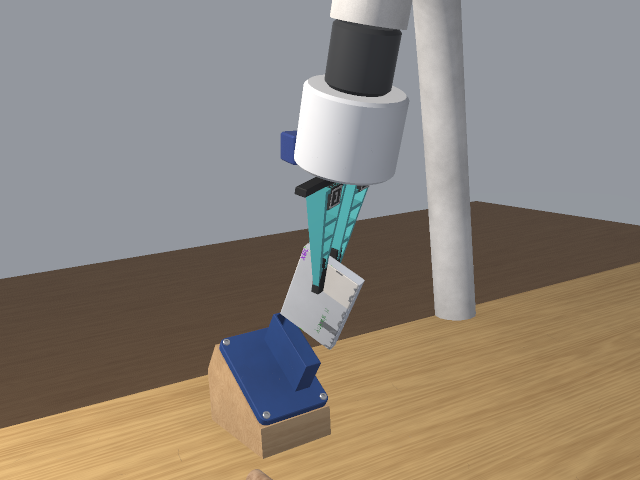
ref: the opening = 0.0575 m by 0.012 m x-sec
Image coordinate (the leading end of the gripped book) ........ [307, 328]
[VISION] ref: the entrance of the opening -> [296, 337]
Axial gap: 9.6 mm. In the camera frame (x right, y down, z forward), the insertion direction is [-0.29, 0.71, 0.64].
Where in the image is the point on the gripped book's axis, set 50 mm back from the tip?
[322, 291]

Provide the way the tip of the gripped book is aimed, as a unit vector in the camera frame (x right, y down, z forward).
[-0.26, 0.70, 0.66]

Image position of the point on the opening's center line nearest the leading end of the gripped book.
[299, 330]

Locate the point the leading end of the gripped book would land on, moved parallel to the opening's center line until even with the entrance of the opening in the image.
[304, 335]

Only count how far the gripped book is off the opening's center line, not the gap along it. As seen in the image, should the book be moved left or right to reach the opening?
Left

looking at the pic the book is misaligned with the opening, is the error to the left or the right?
to the right

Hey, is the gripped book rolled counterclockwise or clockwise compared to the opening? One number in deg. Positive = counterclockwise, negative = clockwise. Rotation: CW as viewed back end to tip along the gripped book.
25.1

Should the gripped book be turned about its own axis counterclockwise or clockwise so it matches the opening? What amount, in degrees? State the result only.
clockwise, 25.1 deg

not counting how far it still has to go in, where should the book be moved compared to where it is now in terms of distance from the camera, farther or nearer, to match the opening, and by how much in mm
nearer, 5.7 mm

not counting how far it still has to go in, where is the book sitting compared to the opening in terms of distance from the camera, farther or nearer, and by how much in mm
farther, 5.7 mm

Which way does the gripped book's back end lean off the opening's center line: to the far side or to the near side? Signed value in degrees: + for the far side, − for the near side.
-1.8

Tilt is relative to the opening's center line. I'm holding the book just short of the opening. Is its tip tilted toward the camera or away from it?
Away from the camera.

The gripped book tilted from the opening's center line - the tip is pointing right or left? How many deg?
right, 0.8 deg
